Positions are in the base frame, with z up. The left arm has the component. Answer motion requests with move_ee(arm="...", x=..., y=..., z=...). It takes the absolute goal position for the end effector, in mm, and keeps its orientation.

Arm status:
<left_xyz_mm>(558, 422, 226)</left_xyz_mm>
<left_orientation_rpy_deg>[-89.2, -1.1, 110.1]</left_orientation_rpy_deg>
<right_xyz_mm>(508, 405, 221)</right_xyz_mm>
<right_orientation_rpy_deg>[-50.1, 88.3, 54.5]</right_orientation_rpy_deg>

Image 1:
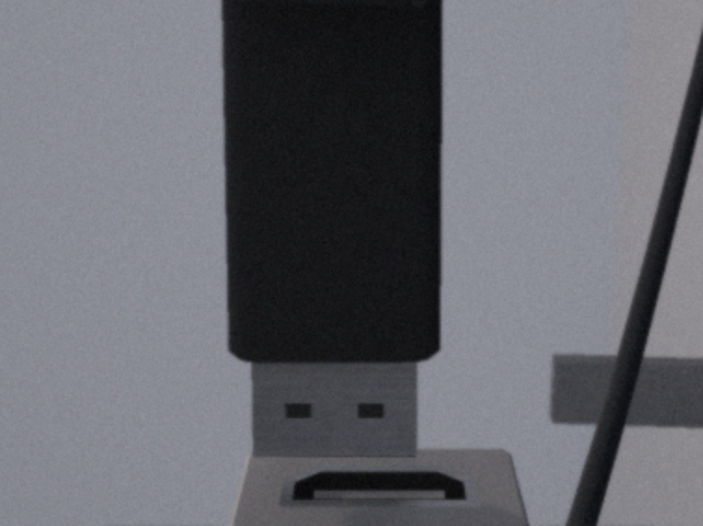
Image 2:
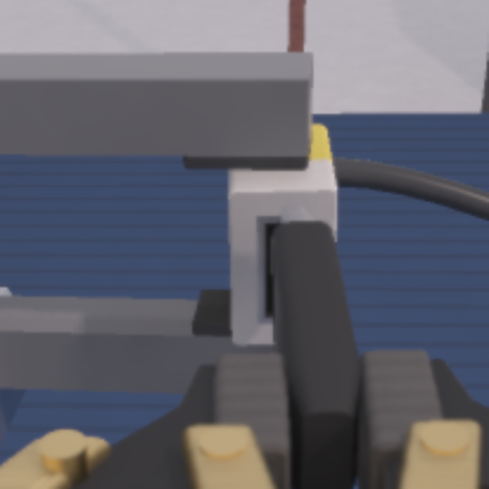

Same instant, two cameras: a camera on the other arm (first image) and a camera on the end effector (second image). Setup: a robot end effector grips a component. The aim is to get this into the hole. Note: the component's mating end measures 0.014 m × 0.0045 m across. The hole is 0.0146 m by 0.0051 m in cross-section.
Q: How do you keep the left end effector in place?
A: move_ee(arm="left", x=558, y=422, z=226)
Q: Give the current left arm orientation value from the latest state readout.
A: [-89.2, -1.1, 110.1]
